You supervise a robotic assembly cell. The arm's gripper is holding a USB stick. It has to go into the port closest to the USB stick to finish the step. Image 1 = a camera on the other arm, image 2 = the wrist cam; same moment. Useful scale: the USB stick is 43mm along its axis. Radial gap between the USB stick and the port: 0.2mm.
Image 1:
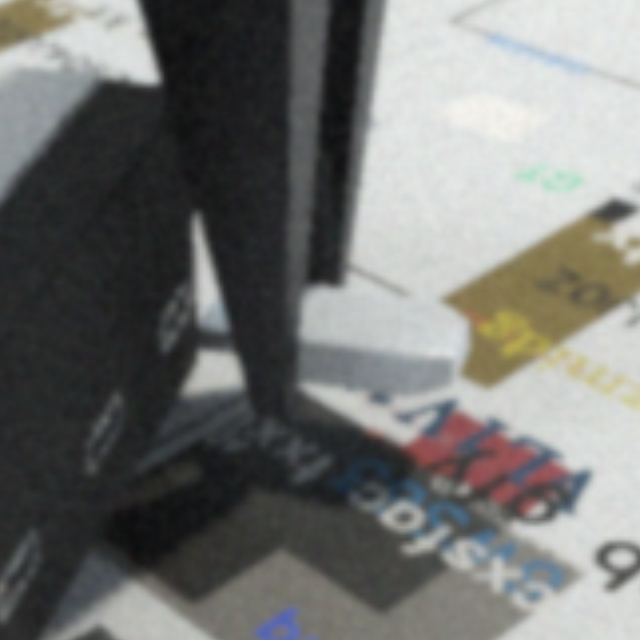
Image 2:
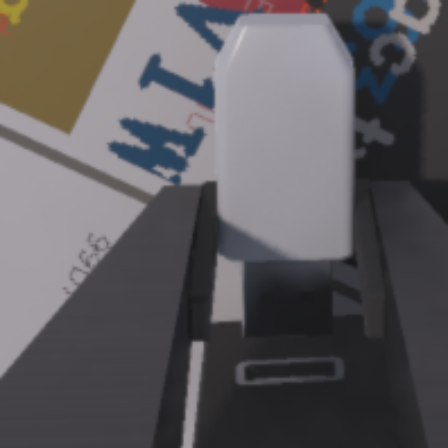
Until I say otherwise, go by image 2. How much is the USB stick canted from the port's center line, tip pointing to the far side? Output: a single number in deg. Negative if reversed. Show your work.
If it were straight, the USB stick would be seen about 66° from end-on
It's seen about 63° from end-on
Its tail end leans 66 - 63 = 3° to the near side, so its tip points to the far side
Final answer: 3
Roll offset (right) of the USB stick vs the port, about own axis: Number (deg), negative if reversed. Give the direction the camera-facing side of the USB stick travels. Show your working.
Across its tip, its midline runs from (243, 330) to (332, 328)
Matched to the port, that would run from (243, 330) to (332, 328)
So it's rolled about 0°
Final answer: 0
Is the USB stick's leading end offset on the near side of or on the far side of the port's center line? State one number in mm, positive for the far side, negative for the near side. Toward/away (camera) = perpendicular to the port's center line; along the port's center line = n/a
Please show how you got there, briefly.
Image 2: tip at (287, 329), port at (290, 370)
Image 1: tip at (208, 320), port at (175, 315)
Let g be the gap along the axis, d the offset away from image 2's camera, and s the offset to the right in image 2
s ≈ 0.0 mm
In image 2 it looks 5.3 mm out along the axis: 0.9 g + 0.44 d = 5.3
In image 1 it looks 0.1 mm across the axis (down is positive): 0.81 d + 0.59 s = 0.1
Solving: g = 5.8 mm, d = 0.1 mm
Final answer: 0.1
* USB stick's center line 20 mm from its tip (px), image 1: (321, 335)
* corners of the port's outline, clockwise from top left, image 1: (186, 285), (187, 308), (164, 346), (163, 323)
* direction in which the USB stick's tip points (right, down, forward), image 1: [-0.91, -0.16, 0.38]
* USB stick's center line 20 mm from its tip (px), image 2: (285, 189)
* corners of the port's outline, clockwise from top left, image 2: (244, 365), (335, 360), (336, 376), (244, 381)
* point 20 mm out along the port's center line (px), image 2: (282, 229)
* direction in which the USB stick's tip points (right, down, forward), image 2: [0.01, 0.98, 0.22]
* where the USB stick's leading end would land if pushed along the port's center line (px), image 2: (290, 370)
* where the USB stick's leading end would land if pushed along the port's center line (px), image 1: (175, 316)
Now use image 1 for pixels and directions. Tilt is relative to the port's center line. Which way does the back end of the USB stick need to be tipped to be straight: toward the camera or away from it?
The back end needs to be tipped away from the camera.
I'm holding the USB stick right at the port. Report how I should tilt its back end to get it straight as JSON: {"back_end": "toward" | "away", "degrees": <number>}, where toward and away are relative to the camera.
{"back_end": "away", "degrees": 3}
